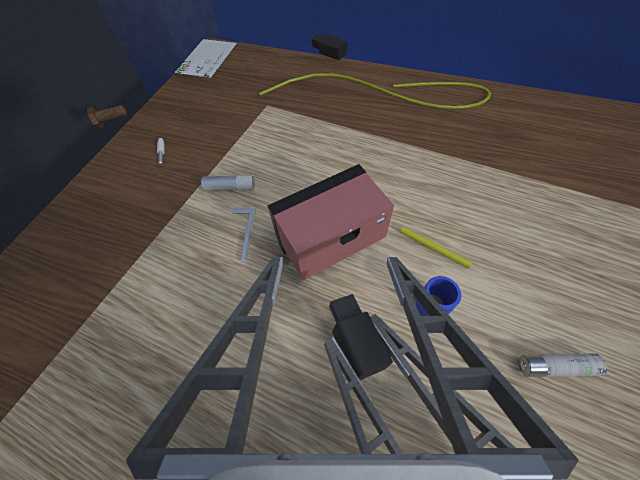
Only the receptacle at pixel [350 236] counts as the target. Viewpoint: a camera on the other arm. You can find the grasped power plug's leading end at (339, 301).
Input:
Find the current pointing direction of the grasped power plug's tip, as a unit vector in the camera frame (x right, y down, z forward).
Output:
[-0.38, -0.77, 0.51]

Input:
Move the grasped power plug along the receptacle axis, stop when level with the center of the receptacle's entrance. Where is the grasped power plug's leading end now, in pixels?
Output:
(311, 255)

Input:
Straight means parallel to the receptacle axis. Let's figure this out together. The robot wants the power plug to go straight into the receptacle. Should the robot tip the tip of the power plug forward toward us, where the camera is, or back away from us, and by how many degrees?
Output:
Forward toward us, 3 degrees.

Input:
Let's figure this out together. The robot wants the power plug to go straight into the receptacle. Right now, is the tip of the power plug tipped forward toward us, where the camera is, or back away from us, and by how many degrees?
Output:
Back away from us, 3 degrees.

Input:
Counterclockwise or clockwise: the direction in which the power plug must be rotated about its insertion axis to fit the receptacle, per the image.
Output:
counterclockwise

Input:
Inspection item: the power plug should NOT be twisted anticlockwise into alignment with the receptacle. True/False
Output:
False

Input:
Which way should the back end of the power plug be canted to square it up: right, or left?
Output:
It should be canted right.

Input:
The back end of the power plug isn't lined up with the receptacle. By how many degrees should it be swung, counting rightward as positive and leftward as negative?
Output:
+6°
